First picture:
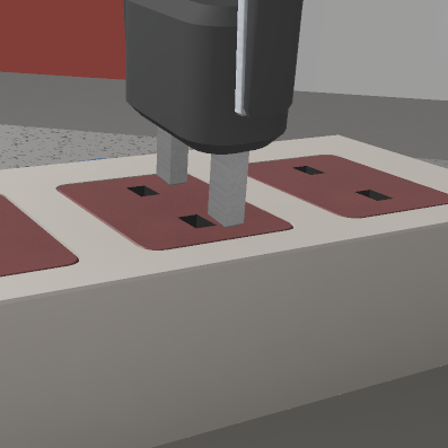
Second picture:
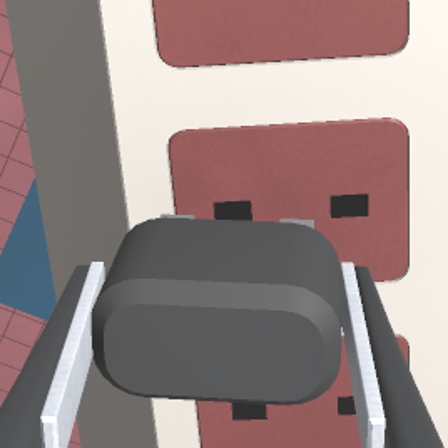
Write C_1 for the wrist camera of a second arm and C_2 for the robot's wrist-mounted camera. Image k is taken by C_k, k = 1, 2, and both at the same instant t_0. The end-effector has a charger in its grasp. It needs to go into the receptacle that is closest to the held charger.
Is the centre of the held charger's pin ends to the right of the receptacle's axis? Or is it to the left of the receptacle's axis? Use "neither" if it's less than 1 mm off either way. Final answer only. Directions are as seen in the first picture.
Right

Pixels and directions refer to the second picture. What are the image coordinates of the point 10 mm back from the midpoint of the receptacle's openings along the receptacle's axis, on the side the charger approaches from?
[293, 238]

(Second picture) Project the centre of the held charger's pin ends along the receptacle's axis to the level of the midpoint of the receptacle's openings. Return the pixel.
[237, 213]

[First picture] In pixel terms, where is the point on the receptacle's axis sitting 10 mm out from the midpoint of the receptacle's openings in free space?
[171, 159]

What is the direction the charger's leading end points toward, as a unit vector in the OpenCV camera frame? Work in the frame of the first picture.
[0.03, 0.87, 0.49]

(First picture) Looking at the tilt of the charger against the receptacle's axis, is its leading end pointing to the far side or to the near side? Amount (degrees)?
Far side, 6 degrees

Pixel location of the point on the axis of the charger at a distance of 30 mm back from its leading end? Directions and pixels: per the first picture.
[204, 47]

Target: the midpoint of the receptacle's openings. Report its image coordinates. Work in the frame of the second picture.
[290, 209]

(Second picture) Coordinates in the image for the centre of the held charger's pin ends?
[237, 225]

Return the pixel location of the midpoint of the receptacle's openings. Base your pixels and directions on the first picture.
[168, 205]

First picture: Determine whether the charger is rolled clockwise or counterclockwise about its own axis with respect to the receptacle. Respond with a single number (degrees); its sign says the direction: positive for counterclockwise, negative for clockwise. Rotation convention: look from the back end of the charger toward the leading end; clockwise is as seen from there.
-4

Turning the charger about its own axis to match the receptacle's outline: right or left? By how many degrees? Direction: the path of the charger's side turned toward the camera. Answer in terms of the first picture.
Right, 4 degrees

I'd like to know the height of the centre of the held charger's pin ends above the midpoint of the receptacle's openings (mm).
4.3 mm

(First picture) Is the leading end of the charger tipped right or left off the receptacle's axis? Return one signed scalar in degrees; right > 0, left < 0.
2

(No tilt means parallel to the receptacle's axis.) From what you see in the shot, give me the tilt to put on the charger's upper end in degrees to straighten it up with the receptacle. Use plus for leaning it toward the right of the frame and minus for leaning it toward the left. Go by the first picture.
2°

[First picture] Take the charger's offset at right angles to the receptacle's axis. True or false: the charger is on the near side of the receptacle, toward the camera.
True

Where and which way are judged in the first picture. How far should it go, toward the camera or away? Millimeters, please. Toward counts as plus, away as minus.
-8.3 mm

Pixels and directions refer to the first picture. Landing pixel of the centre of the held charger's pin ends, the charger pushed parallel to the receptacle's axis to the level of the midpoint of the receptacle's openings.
[195, 219]

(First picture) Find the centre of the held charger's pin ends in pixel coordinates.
[196, 199]
